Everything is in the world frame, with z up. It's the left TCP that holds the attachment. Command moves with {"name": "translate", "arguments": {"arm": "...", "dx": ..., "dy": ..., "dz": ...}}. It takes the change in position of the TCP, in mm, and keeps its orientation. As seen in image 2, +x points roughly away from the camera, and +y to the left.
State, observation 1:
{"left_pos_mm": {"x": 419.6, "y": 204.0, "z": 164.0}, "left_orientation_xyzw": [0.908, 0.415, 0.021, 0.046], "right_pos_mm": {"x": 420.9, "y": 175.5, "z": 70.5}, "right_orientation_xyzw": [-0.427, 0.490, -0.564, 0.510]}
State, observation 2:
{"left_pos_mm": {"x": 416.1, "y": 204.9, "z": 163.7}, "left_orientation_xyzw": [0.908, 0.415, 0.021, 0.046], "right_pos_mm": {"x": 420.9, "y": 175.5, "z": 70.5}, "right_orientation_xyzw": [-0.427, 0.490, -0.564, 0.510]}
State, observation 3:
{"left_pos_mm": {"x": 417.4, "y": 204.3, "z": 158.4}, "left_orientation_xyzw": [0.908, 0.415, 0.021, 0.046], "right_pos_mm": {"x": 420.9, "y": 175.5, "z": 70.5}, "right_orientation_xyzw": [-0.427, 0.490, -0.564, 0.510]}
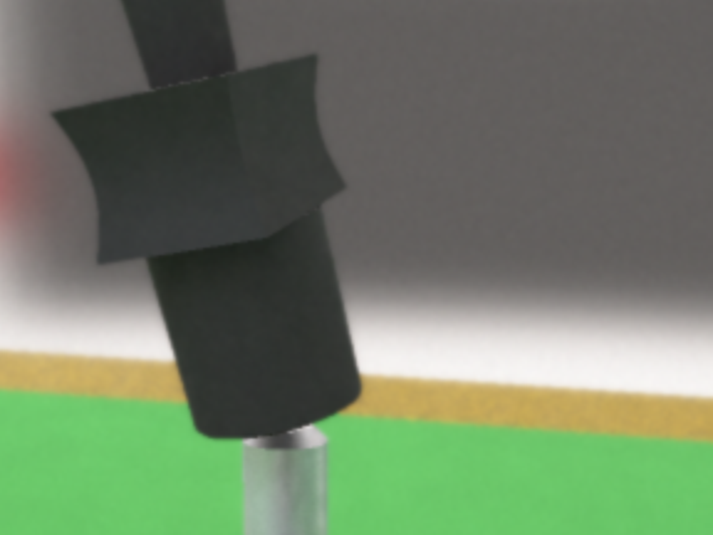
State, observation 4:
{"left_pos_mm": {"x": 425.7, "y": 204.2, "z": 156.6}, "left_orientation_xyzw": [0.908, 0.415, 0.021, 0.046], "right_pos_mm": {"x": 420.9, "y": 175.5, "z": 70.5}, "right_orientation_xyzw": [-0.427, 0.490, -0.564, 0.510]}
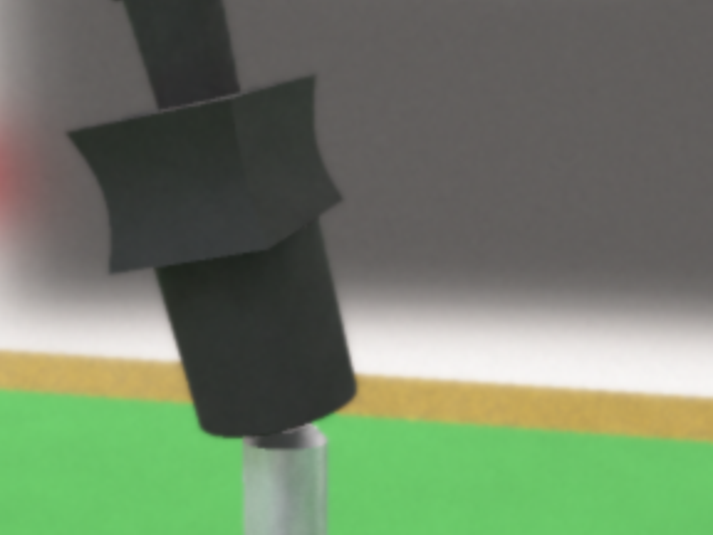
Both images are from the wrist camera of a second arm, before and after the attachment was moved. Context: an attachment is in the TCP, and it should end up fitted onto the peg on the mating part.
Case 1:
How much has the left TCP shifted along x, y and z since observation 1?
{"x": 6.1, "y": 0.2, "z": -7.4}
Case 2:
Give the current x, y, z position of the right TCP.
{"x": 420.9, "y": 175.5, "z": 70.5}
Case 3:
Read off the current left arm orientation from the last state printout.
[0.908, 0.415, 0.021, 0.046]
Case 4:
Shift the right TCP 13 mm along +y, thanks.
{"name": "translate", "arguments": {"arm": "right", "dx": 0.0, "dy": 13.0, "dz": 0.0}}
